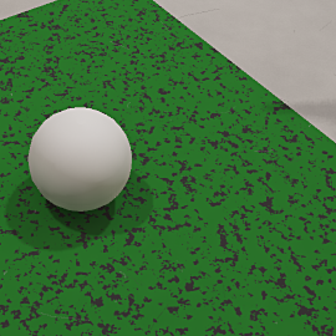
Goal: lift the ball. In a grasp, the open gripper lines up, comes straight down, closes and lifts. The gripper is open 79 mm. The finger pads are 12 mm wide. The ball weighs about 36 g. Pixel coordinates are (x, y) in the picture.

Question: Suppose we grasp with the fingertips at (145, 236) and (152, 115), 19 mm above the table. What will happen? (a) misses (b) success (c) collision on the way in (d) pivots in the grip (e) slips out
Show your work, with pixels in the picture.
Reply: Way in: clear.
Between the pads: nothing. They close 3 mm to the side of it.
Answer: a
